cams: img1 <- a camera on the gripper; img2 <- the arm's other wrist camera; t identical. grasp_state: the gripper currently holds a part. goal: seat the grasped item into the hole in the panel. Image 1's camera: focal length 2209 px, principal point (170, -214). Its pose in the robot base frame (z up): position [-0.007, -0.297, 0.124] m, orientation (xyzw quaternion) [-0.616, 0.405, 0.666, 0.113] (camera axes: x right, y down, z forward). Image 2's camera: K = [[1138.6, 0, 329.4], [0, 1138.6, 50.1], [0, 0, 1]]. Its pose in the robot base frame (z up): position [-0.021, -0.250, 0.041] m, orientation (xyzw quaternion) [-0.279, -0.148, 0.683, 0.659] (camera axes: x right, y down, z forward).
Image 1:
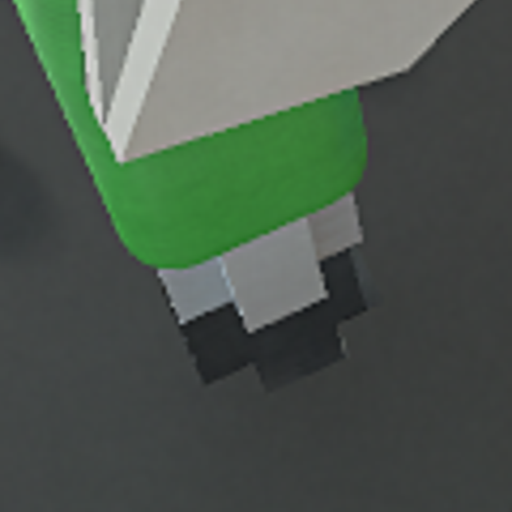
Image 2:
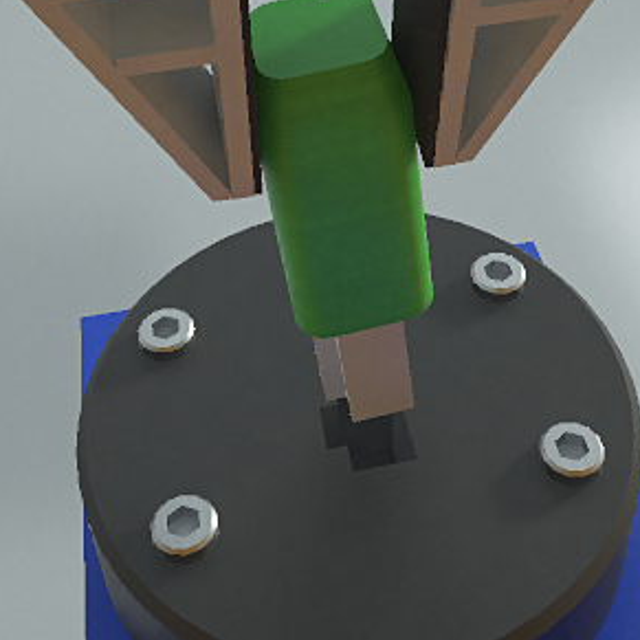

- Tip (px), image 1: (250, 235)
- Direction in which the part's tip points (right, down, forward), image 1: [0.15, 0.54, 0.82]
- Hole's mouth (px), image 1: (271, 295)
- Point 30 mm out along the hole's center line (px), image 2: (368, 226)

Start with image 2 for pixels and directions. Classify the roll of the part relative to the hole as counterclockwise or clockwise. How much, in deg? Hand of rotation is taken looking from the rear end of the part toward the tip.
0°

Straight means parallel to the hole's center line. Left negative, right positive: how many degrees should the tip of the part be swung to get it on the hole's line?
-5°
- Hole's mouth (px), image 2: (373, 418)
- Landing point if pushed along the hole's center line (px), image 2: (373, 419)
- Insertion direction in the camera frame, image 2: [0.04, 0.81, 0.58]

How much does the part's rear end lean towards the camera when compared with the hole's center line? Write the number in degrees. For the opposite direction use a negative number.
+2

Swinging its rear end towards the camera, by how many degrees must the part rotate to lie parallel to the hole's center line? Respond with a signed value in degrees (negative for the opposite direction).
-2
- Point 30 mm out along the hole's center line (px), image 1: (180, 46)
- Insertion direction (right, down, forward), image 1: [0.19, 0.61, 0.77]
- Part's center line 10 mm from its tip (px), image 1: (228, 167)
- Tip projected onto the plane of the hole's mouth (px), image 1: (272, 295)
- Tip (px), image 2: (372, 371)
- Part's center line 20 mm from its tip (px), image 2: (350, 244)
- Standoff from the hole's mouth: 8.3 mm
